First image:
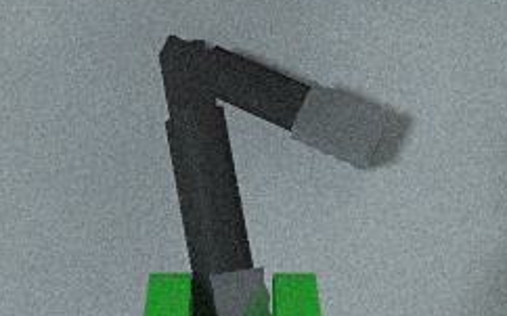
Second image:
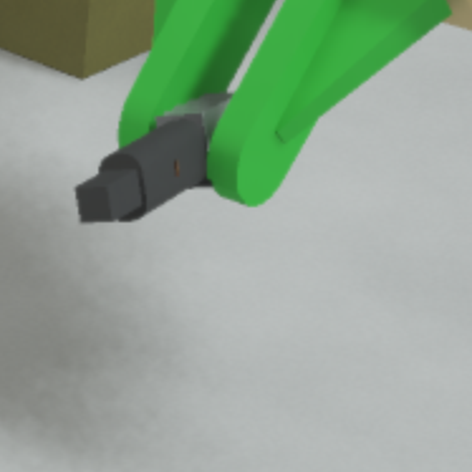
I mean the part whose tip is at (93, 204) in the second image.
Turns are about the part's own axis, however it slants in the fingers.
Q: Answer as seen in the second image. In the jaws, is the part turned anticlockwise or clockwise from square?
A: Anticlockwise
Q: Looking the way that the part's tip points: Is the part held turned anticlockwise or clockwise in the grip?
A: Clockwise
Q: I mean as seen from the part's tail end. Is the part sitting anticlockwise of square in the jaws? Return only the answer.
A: No
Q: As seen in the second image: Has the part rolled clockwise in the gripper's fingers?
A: No
